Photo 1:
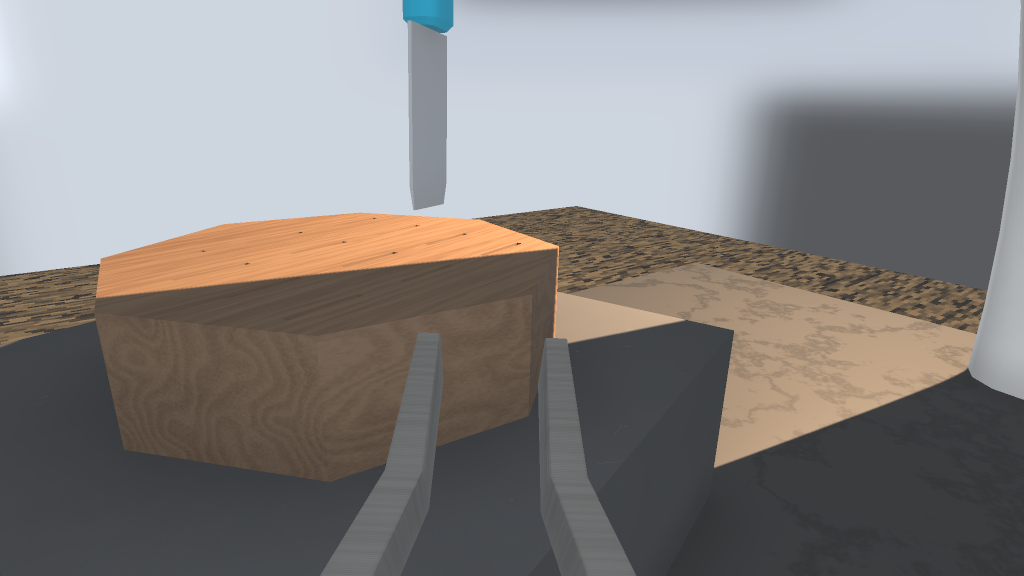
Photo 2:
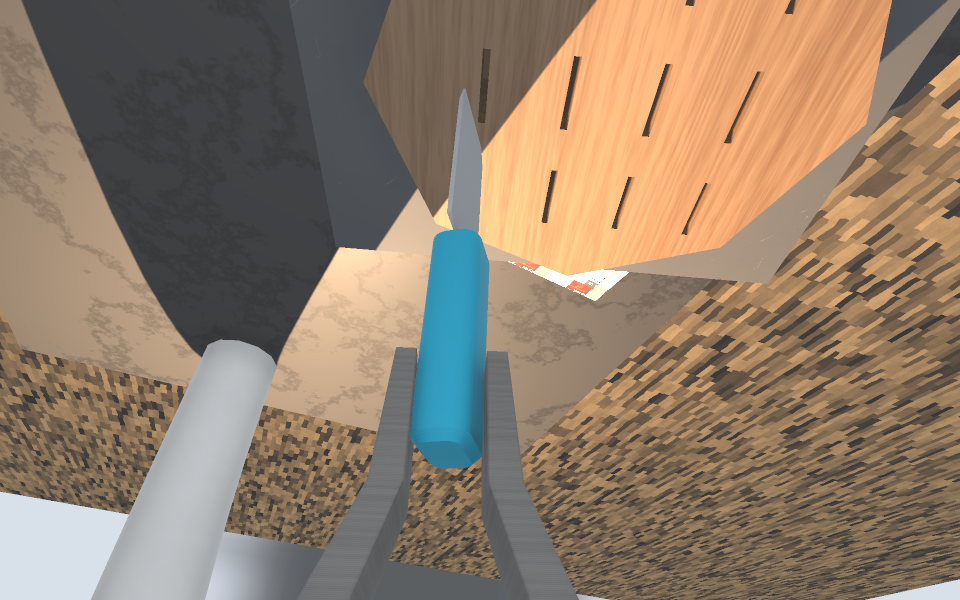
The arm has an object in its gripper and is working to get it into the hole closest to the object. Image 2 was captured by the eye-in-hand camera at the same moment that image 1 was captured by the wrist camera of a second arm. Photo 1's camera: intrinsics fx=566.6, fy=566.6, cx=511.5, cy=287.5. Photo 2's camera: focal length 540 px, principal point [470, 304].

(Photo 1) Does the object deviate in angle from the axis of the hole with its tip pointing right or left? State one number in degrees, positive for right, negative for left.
-1
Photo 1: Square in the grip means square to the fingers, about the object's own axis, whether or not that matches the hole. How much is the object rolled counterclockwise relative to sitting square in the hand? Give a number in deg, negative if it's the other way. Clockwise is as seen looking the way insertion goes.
16
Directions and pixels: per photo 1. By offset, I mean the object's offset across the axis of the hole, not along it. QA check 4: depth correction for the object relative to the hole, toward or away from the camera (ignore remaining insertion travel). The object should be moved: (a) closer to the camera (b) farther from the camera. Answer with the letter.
b
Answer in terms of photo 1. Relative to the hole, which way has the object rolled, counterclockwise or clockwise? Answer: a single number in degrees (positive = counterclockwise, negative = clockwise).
16
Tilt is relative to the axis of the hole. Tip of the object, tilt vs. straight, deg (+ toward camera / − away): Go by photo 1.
3°
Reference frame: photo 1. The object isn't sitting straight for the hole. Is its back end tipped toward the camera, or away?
Away
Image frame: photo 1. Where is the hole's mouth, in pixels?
[428, 272]
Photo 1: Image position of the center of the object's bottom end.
[429, 206]
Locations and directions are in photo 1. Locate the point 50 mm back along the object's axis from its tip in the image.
[428, 54]
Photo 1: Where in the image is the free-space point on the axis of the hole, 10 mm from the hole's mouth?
[428, 246]
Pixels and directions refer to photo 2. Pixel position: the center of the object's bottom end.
[472, 119]
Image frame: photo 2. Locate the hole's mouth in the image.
[484, 87]
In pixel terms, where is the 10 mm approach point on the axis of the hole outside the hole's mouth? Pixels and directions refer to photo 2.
[482, 102]
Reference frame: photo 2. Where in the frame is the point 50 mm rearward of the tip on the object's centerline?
[464, 227]
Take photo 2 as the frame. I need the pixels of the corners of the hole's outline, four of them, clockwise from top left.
[482, 48], [490, 49], [484, 123], [477, 122]
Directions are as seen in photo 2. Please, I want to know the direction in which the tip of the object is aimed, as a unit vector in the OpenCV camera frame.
[0.05, -0.80, 0.60]
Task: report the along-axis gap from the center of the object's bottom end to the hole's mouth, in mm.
25 mm
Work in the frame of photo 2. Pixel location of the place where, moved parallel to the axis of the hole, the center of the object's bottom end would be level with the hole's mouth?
[477, 82]
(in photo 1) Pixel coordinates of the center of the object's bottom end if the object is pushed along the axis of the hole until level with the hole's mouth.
[430, 274]
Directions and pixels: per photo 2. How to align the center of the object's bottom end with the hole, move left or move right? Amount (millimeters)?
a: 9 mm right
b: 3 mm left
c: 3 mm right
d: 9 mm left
c
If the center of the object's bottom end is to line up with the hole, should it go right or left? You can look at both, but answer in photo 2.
right
